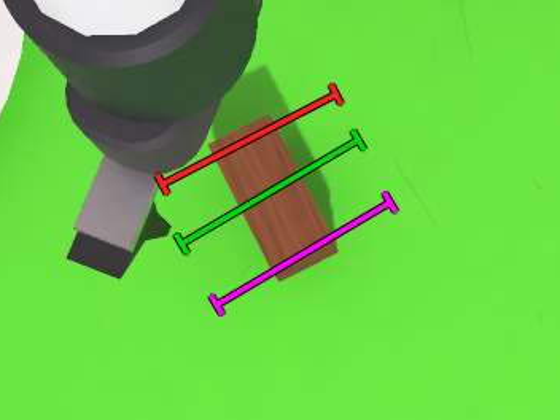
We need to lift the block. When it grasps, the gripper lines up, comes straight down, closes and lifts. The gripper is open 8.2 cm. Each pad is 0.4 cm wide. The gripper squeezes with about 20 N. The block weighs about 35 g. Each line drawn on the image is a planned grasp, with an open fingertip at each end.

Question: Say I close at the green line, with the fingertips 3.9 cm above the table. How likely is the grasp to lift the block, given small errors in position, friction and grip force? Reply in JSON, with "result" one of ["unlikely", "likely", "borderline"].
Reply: {"result": "unlikely"}
